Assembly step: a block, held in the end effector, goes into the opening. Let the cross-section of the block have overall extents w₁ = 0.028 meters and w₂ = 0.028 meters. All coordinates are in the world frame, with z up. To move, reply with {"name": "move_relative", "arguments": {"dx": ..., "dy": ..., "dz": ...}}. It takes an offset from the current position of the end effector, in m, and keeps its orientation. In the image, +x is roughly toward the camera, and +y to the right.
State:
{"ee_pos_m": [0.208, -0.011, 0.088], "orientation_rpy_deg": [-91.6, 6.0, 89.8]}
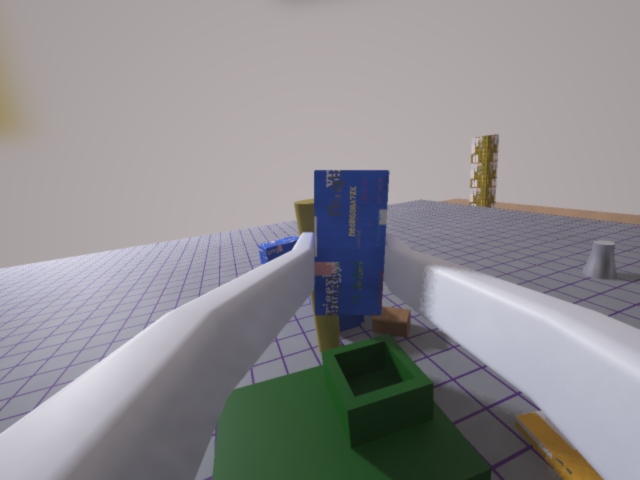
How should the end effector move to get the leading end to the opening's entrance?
{"name": "move_relative", "arguments": {"dx": 0.001, "dy": 0.010, "dz": -0.036}}
